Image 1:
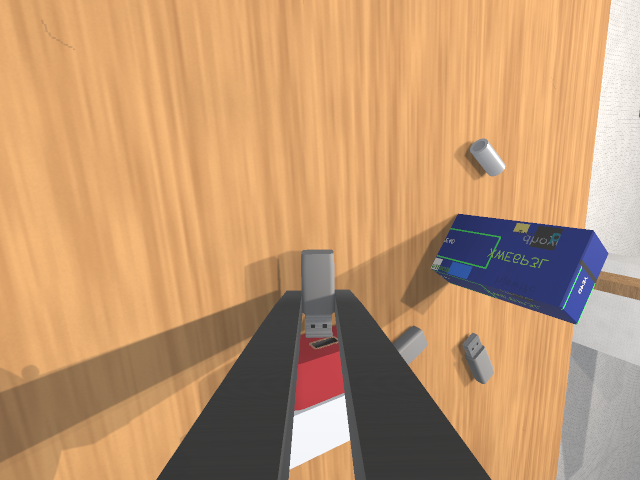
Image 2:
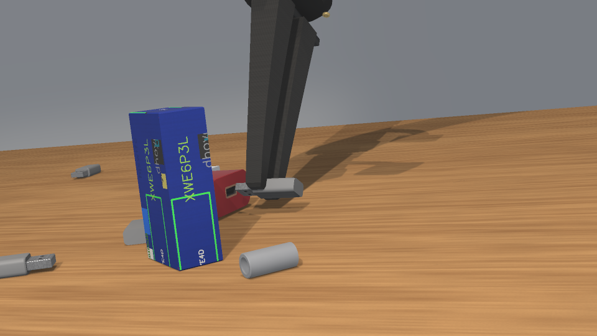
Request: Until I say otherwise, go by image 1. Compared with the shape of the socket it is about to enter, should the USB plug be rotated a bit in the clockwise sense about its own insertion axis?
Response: No
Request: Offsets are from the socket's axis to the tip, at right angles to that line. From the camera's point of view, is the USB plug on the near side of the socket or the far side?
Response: The near side.
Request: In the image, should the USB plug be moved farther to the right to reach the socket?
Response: Yes
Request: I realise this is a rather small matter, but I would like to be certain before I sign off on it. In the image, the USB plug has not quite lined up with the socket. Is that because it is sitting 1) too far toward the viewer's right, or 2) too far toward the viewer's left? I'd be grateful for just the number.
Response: 2
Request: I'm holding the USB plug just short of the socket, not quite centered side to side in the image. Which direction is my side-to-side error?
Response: Leftward.
